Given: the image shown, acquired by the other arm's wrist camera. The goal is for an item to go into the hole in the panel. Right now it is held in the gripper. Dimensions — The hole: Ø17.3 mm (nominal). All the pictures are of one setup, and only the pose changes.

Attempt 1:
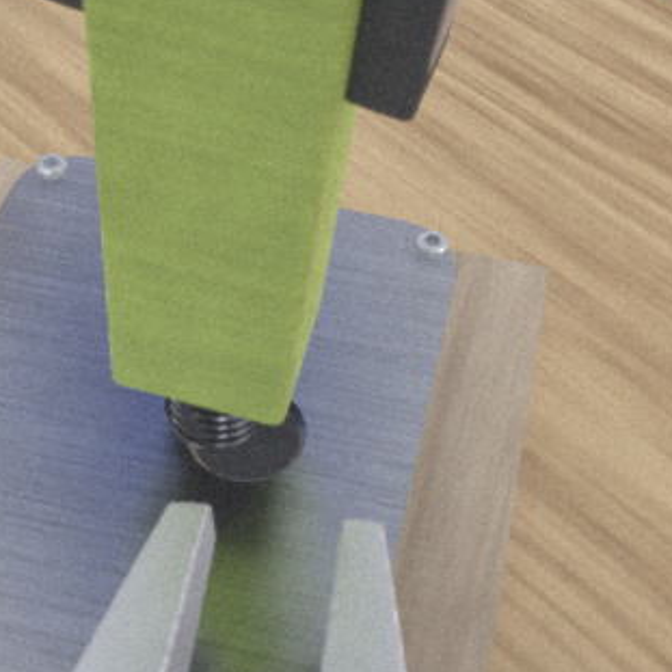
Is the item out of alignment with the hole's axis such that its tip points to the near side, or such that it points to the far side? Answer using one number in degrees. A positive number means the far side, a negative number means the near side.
4.1

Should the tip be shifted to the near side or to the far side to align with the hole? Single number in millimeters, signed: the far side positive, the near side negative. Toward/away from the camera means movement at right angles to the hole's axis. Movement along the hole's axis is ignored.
-2.2

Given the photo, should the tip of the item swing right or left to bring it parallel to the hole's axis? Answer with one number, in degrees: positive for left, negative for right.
-3.2

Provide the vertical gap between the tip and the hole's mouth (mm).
2.0 mm

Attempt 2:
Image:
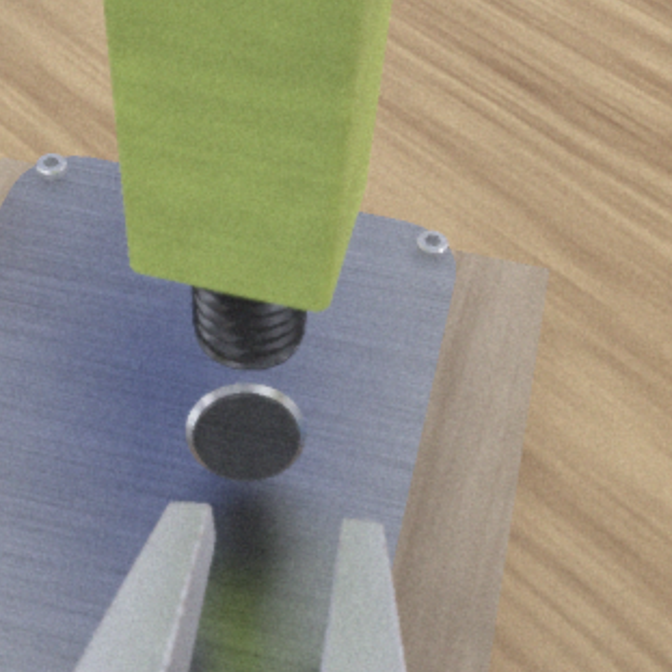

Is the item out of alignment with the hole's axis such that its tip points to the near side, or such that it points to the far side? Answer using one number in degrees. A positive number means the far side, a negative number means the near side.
0.2

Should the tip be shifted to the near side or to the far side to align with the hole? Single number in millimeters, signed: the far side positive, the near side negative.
-0.1

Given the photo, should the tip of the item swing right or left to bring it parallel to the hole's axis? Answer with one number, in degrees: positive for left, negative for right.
-0.5

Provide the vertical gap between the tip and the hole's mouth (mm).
23.7 mm

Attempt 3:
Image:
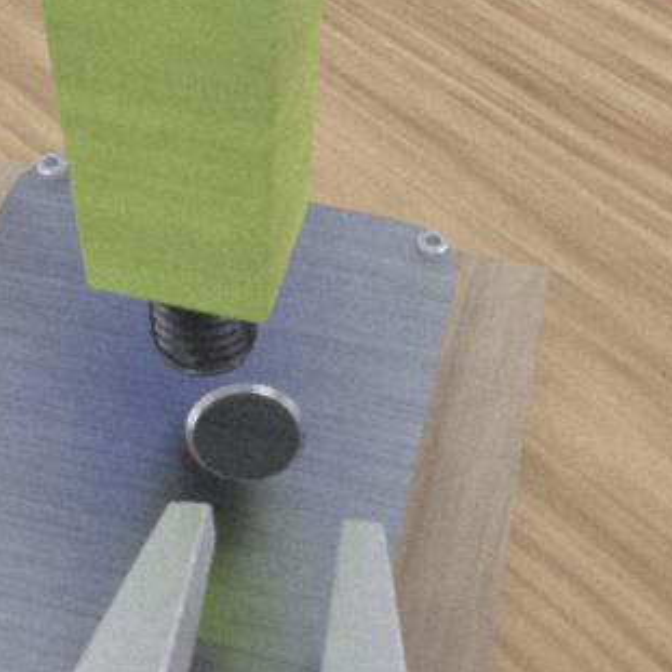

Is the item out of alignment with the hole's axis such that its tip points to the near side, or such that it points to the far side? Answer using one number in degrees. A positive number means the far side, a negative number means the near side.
0.0

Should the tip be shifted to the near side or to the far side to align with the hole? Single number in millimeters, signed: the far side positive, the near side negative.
-6.4

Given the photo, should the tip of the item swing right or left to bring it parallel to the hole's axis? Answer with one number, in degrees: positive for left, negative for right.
0.0

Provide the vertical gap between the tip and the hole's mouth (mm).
14.8 mm
